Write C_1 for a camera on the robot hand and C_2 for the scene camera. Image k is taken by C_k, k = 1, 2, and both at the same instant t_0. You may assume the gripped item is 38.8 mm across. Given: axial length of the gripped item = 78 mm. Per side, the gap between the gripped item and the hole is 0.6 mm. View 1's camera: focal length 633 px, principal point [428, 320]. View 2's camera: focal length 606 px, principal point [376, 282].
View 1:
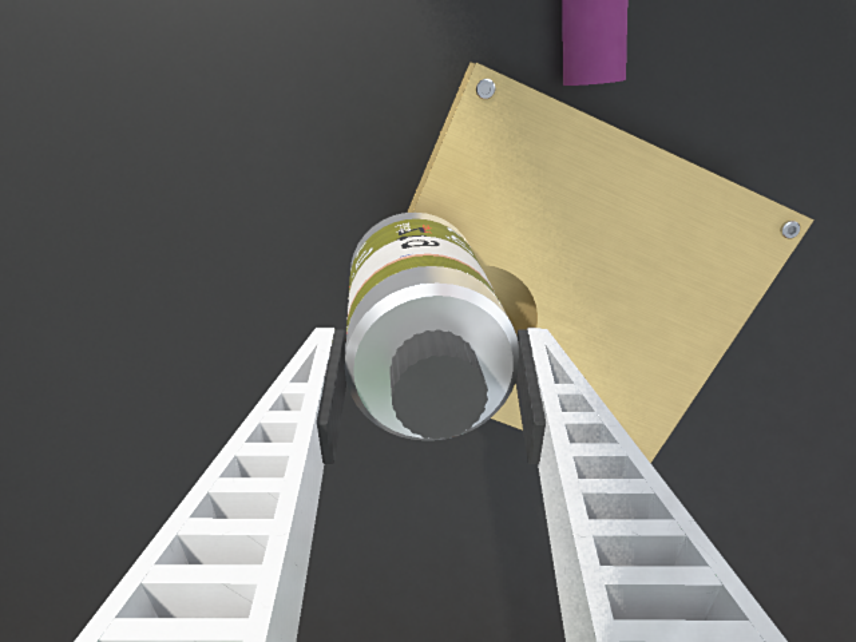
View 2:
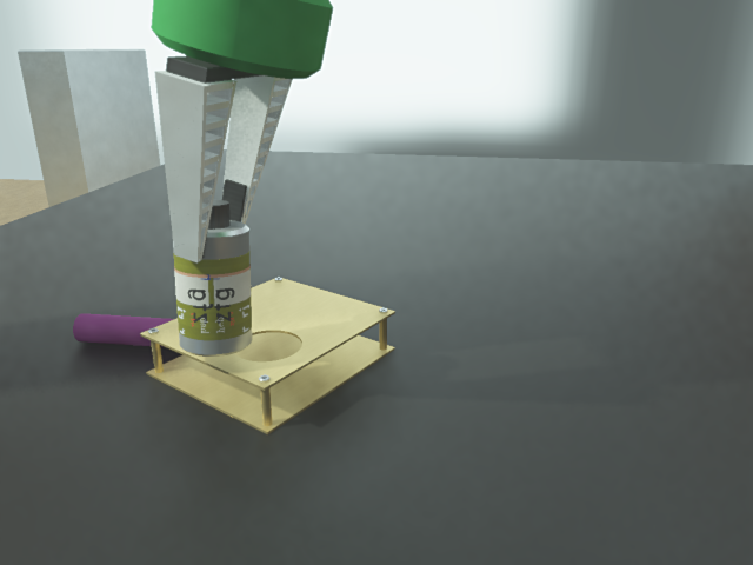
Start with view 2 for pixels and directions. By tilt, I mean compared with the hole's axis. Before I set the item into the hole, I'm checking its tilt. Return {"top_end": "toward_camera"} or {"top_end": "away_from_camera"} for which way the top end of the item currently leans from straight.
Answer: {"top_end": "away_from_camera"}
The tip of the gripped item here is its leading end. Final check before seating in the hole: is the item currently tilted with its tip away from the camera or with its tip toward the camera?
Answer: It is tilted with its tip 4° toward the camera.
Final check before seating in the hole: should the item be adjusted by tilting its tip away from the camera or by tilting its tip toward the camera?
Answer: It should be adjusted by tilting its tip 4° away from the camera.
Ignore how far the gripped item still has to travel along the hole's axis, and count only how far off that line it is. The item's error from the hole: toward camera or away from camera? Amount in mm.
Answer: Toward camera, 10.3 mm.
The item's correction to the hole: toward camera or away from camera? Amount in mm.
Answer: Away from camera, 10.3 mm.
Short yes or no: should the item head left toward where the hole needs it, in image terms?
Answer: No
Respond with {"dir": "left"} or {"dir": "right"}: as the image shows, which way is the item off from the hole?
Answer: {"dir": "left"}
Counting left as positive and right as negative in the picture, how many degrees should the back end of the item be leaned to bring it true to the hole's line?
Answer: 3°
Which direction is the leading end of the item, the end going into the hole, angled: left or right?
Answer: left
